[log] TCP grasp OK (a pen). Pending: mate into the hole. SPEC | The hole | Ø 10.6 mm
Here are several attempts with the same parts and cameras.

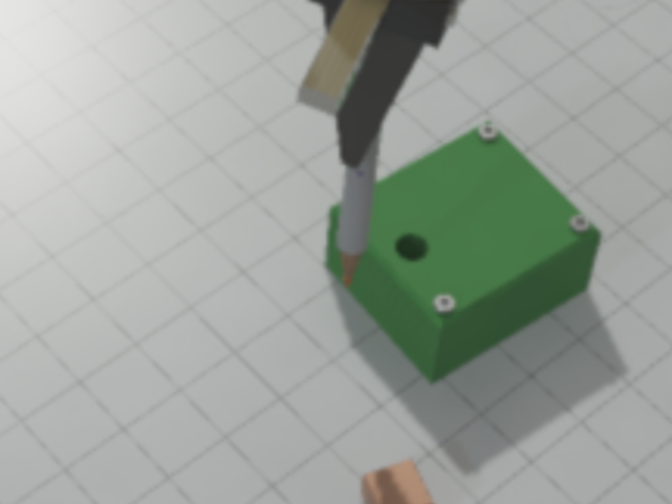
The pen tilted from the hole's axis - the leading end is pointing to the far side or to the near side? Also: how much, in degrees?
Near side, 2°
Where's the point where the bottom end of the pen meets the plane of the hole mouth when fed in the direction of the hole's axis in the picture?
[345, 305]
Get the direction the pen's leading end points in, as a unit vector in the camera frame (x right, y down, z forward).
[-0.07, 0.68, 0.73]
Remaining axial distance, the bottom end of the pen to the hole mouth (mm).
10 mm

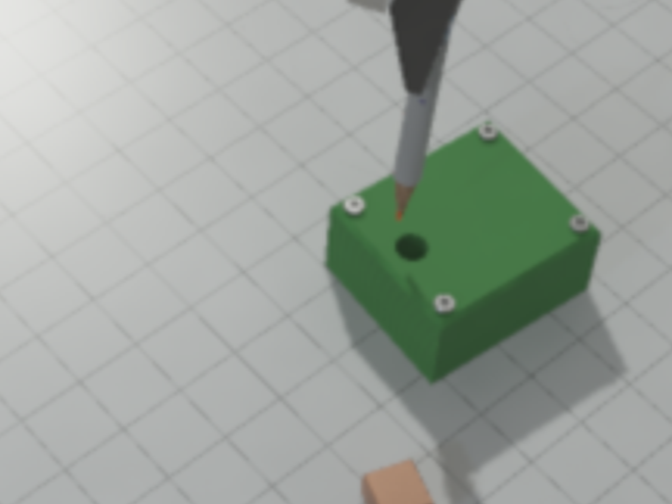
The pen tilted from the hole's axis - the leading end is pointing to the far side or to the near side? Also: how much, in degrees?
Near side, 4°
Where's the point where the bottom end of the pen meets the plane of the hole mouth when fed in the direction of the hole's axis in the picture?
[395, 242]
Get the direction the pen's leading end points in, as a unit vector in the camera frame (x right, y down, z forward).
[-0.11, 0.70, 0.70]
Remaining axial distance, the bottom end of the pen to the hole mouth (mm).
12 mm

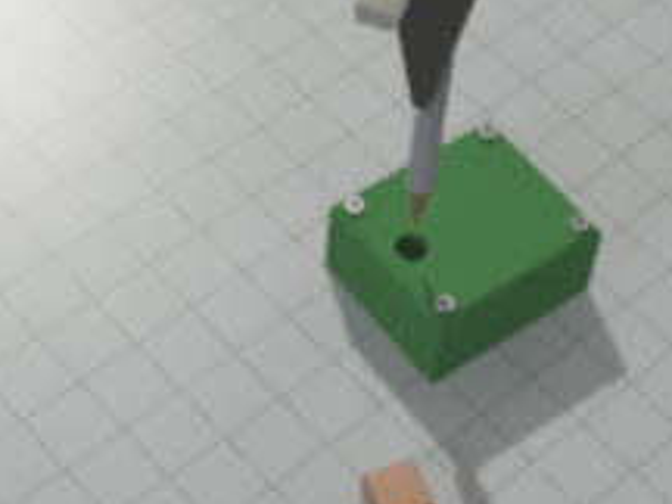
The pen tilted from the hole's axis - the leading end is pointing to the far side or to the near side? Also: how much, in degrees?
0°
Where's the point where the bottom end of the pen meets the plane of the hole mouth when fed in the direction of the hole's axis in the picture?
[411, 247]
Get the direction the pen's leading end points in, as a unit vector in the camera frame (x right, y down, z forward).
[-0.06, 0.66, 0.75]
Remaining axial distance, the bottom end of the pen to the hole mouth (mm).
12 mm

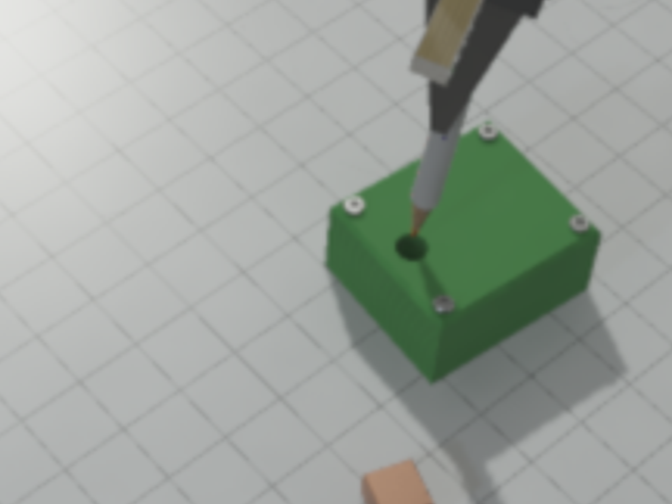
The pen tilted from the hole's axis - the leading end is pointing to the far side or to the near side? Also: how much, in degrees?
Far side, 2°
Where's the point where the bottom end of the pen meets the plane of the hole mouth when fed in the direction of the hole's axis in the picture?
[413, 241]
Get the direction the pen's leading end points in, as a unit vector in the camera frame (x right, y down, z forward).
[-0.14, 0.61, 0.78]
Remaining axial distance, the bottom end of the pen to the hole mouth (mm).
3 mm
